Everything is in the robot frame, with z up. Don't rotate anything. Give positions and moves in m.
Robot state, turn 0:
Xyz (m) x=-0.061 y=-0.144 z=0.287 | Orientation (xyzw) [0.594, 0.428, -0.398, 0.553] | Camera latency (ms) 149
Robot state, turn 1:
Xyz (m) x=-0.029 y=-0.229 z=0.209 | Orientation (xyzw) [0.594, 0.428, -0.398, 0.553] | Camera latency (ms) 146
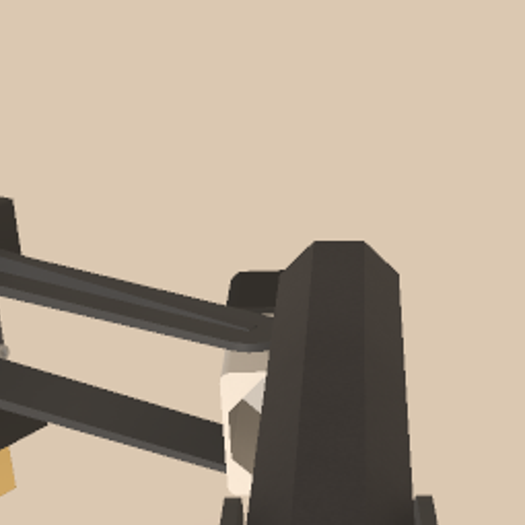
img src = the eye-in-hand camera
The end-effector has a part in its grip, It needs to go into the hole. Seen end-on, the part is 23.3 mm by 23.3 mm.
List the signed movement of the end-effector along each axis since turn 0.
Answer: x=0.032 y=-0.085 z=-0.078
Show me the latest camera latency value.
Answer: 146 ms
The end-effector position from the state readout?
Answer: x=-0.029 y=-0.229 z=0.209
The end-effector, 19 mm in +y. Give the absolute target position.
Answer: x=-0.029 y=-0.210 z=0.209
